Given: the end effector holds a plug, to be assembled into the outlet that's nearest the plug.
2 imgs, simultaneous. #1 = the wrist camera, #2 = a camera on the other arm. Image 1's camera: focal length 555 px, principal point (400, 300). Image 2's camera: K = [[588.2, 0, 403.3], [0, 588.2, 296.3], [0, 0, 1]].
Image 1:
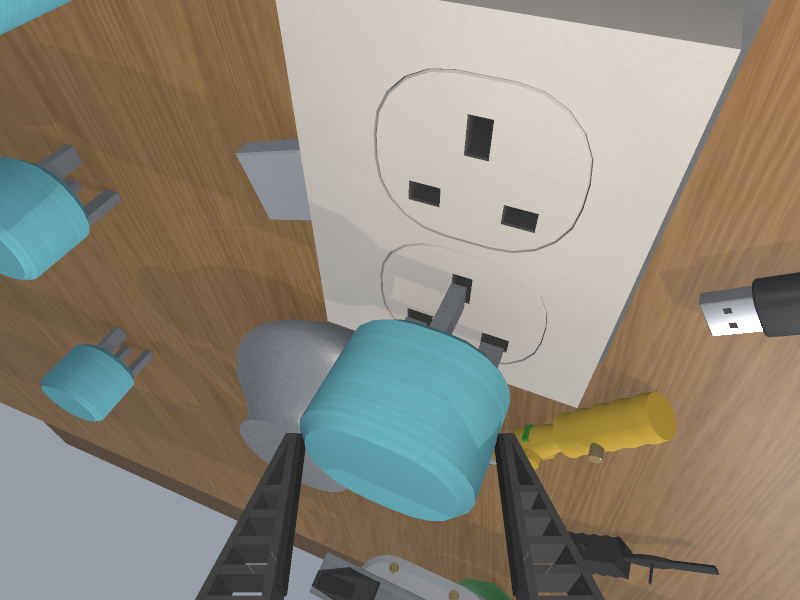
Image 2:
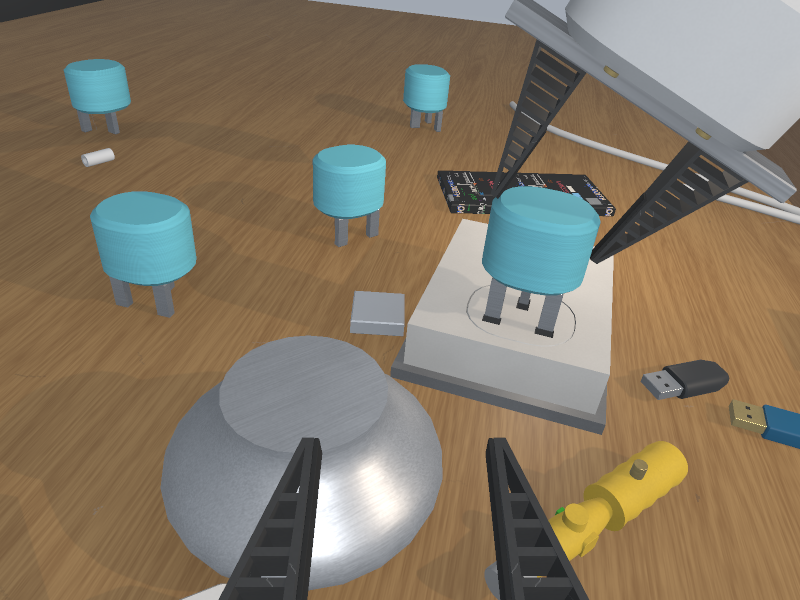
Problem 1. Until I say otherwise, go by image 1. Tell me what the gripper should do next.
It's lined up and straight, so guide it straight in.
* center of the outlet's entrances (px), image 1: (458, 308)
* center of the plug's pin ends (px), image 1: (456, 313)
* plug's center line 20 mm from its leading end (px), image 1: (428, 371)
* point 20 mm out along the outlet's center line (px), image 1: (431, 365)
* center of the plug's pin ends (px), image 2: (522, 309)
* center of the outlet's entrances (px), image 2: (521, 313)
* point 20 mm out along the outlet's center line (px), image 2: (530, 273)
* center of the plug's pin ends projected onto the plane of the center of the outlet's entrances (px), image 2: (521, 313)
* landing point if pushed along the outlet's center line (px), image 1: (459, 307)
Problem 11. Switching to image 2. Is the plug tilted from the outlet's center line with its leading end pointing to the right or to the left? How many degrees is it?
0 degrees
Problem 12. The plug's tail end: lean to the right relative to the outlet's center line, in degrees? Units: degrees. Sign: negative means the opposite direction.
0
